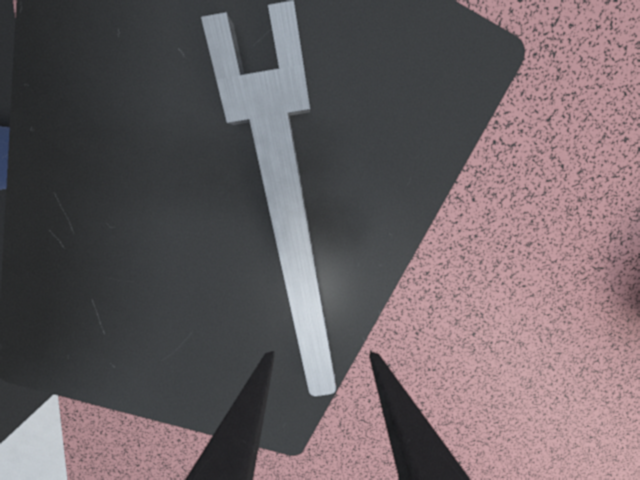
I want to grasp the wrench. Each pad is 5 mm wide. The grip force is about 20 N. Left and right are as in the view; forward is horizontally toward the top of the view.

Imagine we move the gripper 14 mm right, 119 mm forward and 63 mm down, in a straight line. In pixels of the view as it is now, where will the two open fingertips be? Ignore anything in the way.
[301, 117] and [382, 120]

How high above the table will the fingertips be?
8 mm

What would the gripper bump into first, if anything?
The wrench
